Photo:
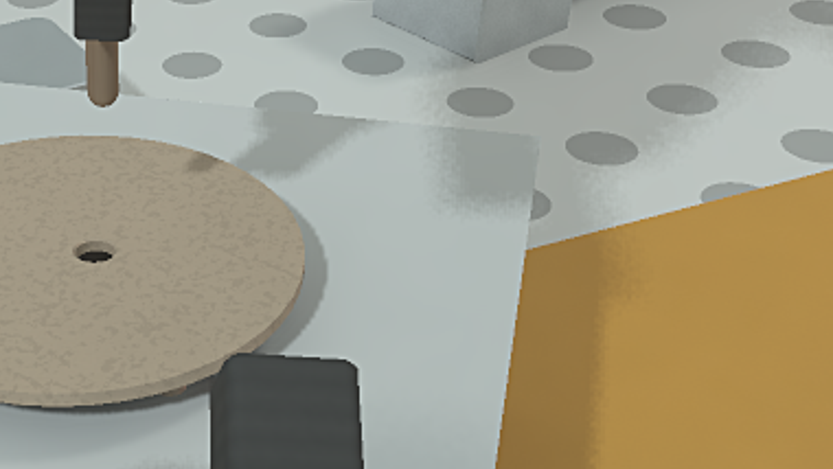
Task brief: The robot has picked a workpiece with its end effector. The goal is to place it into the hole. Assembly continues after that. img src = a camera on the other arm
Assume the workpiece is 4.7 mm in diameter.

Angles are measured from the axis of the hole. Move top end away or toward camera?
away
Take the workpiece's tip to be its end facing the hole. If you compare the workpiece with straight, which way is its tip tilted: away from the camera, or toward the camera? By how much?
Away from the camera, 8.6 degrees
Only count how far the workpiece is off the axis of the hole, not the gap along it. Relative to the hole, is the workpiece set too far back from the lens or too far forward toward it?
Too far forward toward the lens, 1 mm.
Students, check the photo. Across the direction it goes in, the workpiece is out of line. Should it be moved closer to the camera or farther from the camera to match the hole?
Farther
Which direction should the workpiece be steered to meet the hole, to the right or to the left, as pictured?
It should be steered to the left.
